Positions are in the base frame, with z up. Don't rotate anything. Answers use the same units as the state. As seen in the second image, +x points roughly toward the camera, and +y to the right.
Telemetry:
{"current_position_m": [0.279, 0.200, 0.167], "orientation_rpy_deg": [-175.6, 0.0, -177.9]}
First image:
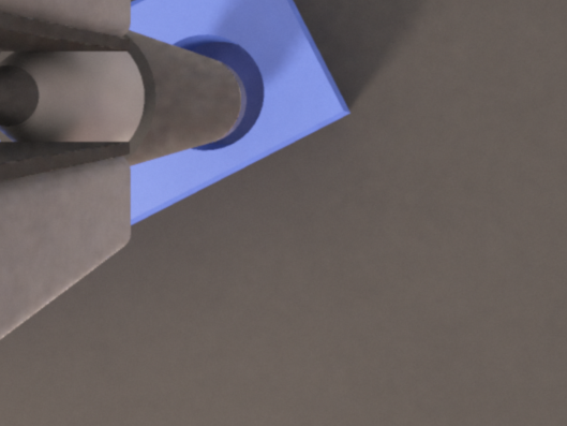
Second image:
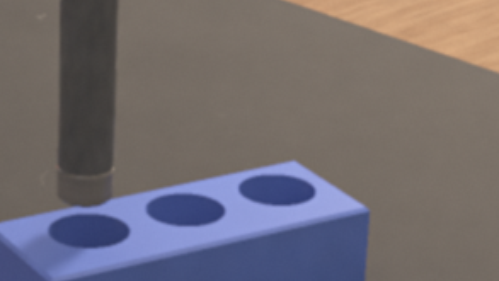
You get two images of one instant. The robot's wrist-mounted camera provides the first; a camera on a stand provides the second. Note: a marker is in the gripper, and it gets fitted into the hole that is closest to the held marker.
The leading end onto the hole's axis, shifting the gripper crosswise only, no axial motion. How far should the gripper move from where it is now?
[0.002, 0.001, 0.000]

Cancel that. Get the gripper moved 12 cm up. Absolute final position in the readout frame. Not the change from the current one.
[0.279, 0.200, 0.287]
